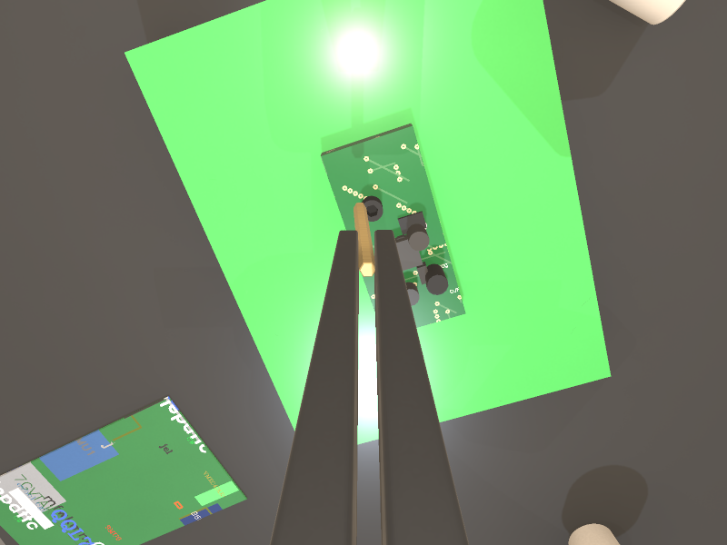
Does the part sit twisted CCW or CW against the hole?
It sits twisted 17° CW.
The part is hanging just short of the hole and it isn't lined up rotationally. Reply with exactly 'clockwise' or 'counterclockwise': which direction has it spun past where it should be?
clockwise
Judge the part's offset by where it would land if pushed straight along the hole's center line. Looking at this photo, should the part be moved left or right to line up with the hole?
It should be moved right.
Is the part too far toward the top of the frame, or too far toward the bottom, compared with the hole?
Too far toward the top
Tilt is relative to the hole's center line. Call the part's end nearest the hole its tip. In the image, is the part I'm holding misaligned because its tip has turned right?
No
